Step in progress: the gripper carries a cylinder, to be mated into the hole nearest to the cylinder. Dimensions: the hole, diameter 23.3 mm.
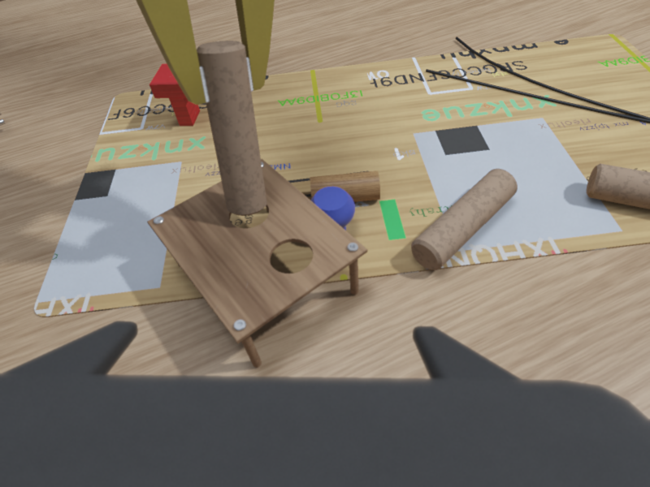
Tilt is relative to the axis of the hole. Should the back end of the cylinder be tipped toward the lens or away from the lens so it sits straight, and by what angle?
Toward the lens, 16°
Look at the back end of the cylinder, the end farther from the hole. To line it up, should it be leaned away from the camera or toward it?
Toward it
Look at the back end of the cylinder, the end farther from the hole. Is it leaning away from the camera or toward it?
Away
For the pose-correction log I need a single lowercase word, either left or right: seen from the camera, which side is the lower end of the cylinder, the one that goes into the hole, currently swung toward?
left
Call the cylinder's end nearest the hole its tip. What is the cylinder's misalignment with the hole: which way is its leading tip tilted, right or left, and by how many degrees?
Left, 6 degrees
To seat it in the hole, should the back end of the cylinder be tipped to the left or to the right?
left
